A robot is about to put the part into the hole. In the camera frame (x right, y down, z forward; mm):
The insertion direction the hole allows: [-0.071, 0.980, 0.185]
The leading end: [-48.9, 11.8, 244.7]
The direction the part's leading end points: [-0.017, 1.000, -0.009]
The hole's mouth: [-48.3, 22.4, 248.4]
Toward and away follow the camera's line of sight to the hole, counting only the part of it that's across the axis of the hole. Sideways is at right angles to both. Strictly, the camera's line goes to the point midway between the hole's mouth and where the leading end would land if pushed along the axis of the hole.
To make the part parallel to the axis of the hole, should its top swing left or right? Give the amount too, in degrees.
right, 0.9°
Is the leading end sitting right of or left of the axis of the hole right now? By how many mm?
left, 1.7 mm
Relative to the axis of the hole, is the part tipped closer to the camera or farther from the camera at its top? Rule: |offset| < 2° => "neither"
farther
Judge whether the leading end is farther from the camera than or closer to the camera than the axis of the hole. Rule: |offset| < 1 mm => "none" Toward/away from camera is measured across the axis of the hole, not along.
closer
